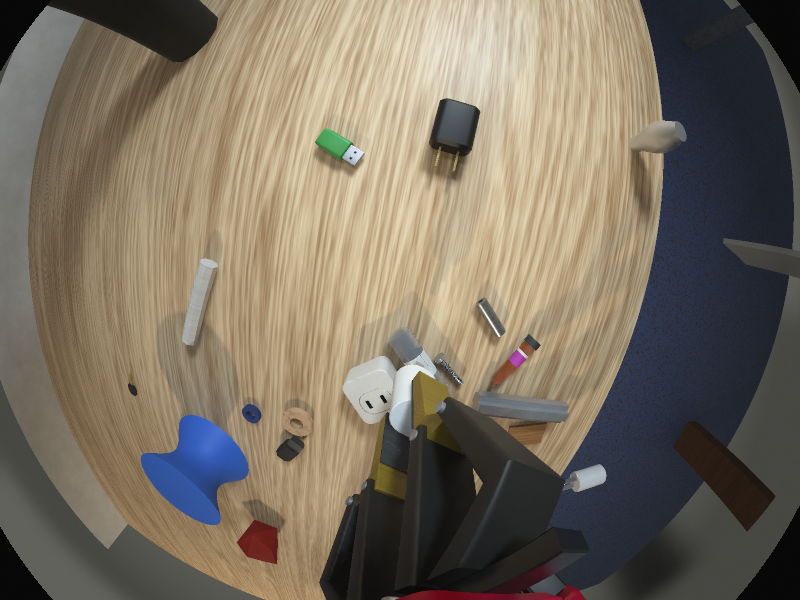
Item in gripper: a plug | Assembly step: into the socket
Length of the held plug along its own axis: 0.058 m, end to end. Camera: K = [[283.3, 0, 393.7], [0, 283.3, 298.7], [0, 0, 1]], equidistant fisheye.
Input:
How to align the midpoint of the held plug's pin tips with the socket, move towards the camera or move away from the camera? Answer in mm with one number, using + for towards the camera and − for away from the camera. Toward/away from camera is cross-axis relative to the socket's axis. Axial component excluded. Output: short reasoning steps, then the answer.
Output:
Tip at [414, 370], socket at [376, 401]
Gap along the axis ≈ 8.0 mm
Pushed straight in, it lands at [414, 365]
Its miss has a component of 39.9 px towards the camera
Scale that way ≈ 1.14 px/mm
Offset = 39.9 / 1.14 = 35.0 mm
Final answer: -35.0
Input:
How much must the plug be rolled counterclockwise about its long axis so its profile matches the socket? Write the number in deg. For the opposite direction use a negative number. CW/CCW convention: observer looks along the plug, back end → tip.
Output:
-30
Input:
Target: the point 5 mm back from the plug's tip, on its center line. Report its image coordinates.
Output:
[414, 373]
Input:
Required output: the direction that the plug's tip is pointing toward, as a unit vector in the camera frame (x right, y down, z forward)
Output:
[0.05, -0.21, 0.98]
